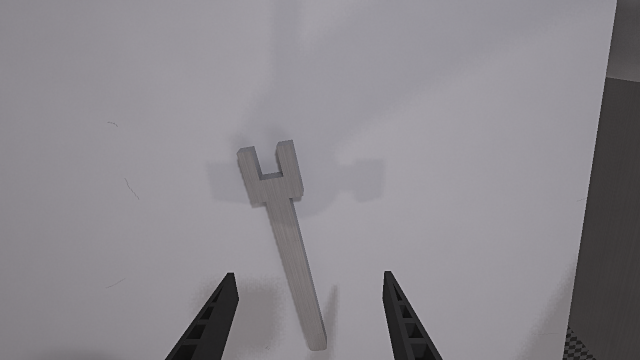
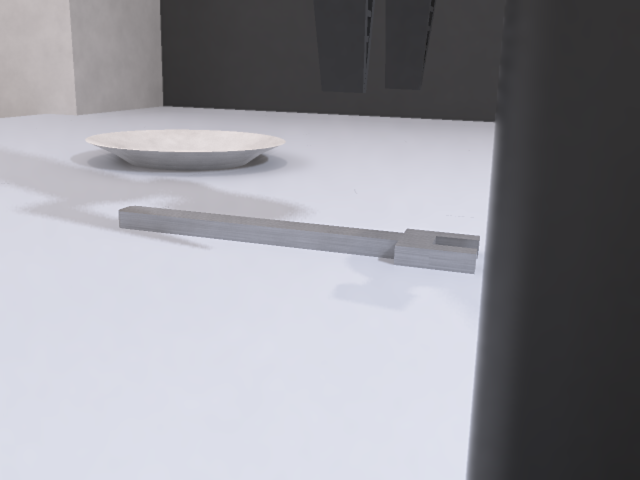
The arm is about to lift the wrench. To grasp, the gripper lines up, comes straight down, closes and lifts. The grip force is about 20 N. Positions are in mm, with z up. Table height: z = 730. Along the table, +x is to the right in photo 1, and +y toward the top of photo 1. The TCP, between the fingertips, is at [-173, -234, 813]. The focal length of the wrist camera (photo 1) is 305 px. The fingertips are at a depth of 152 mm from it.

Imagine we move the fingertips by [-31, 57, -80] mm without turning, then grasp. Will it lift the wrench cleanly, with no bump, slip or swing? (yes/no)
no

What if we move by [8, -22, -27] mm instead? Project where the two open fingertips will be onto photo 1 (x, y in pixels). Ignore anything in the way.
[265, 279] and [385, 278]

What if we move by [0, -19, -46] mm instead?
[258, 255] and [368, 254]
